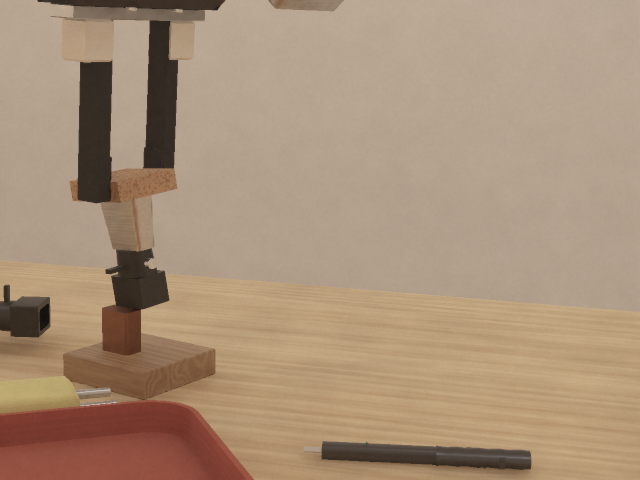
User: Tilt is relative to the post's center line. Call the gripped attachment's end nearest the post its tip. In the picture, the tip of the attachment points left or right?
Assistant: right

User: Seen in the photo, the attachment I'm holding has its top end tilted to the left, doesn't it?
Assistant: Yes

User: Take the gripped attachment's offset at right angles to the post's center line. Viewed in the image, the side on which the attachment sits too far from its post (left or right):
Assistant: Right

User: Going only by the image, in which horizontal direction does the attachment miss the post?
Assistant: Rightward
